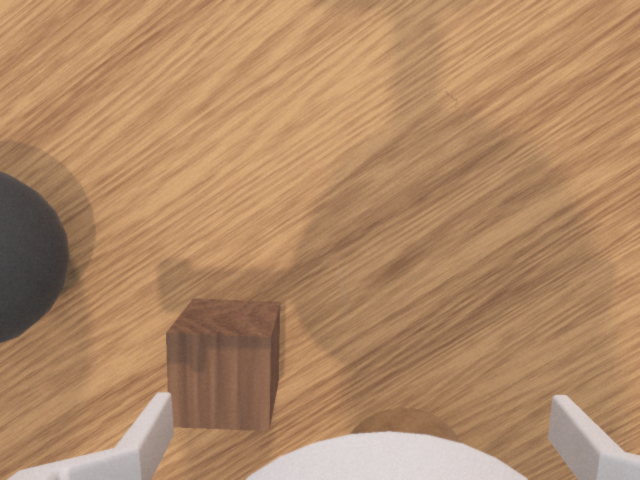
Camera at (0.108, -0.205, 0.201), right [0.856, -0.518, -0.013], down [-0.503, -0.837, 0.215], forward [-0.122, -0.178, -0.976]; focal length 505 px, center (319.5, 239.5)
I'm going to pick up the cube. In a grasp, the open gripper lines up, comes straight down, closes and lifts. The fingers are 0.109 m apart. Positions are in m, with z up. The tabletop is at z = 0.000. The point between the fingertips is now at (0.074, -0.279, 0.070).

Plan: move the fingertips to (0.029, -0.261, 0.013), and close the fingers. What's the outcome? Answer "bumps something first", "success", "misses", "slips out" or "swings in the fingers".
success

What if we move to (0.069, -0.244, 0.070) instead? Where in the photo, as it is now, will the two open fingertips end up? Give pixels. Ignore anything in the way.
(83, 325) and (475, 327)

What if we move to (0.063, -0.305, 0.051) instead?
(205, 460) and (529, 463)

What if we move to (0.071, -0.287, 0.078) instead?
(171, 458) and (565, 461)

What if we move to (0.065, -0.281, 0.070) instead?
(150, 432) and (524, 435)
